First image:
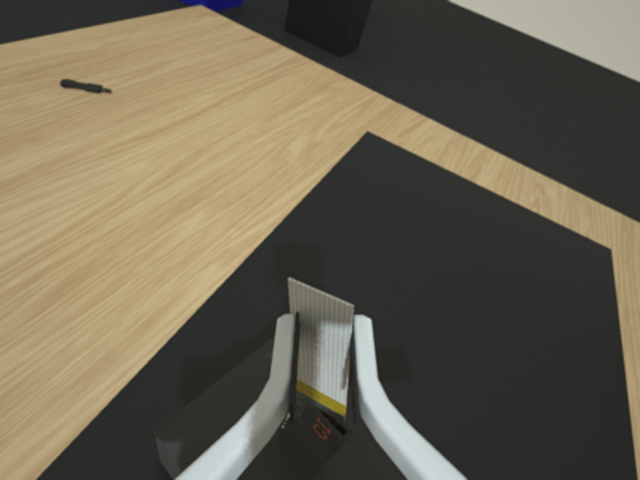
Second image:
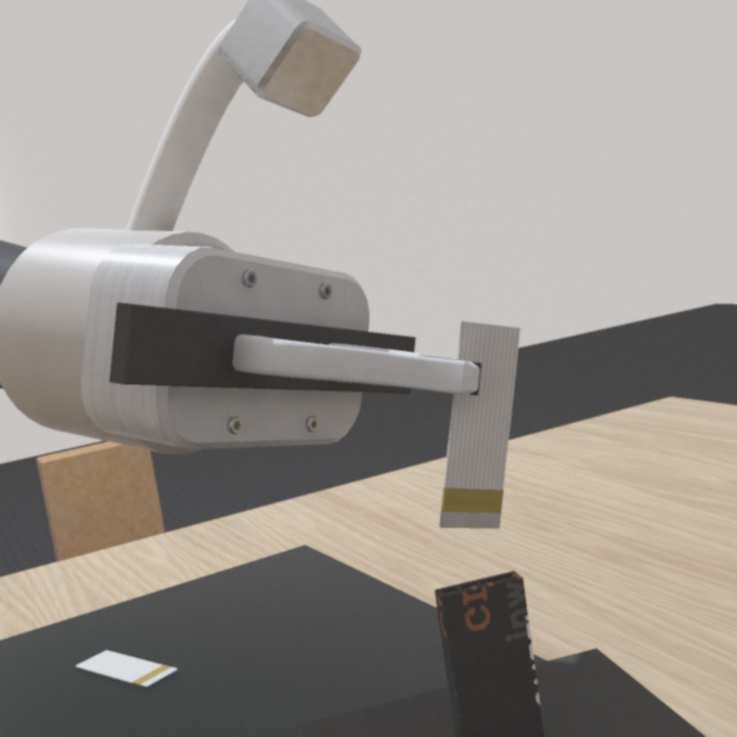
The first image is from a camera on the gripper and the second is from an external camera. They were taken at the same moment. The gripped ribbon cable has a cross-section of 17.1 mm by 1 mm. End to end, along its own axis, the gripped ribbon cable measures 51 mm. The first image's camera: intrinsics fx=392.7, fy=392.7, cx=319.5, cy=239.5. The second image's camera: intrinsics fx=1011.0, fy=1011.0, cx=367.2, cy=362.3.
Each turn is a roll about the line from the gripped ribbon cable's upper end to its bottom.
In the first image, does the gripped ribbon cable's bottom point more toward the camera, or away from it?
Away
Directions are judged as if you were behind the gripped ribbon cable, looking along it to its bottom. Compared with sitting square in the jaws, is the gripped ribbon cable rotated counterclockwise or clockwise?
Clockwise
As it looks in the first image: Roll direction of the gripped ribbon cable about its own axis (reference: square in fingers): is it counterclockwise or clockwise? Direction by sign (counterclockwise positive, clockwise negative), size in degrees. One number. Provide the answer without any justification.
-30
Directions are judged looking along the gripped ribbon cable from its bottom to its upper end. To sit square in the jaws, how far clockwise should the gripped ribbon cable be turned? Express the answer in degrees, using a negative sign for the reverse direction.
30
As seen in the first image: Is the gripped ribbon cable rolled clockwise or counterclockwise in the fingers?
Clockwise
